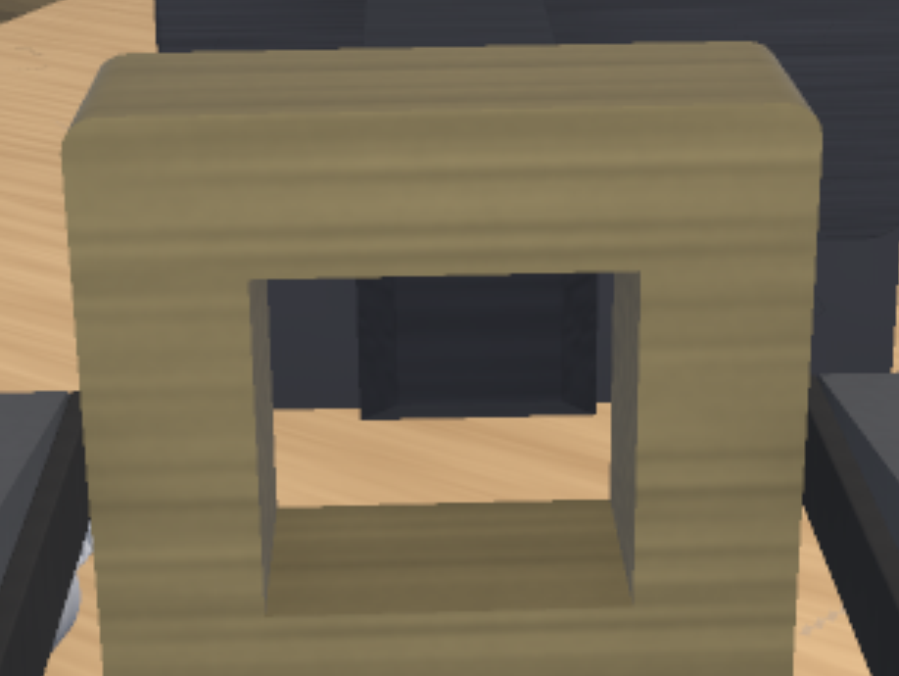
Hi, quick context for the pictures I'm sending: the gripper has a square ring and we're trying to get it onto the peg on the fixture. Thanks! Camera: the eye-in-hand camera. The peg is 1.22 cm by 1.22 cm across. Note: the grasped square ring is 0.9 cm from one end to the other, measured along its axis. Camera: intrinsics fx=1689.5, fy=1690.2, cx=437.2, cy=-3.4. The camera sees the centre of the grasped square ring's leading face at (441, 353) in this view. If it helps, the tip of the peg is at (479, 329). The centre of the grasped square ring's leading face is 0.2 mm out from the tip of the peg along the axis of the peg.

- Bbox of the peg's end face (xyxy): [394, 251, 562, 405]
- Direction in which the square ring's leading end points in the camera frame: [-0.03, -0.28, 0.96]
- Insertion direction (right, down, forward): [-0.02, -0.28, 0.96]
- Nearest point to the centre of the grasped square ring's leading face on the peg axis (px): (479, 331)
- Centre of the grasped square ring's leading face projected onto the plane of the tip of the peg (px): (441, 351)
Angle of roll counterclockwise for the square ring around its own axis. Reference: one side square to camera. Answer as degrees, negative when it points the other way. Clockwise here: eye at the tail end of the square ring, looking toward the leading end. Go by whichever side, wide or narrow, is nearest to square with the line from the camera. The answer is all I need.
-2
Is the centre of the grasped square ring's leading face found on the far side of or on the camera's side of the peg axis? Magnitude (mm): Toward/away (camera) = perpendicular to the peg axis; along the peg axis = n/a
1 mm to the far side
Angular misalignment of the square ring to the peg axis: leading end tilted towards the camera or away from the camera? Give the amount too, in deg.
0 degrees
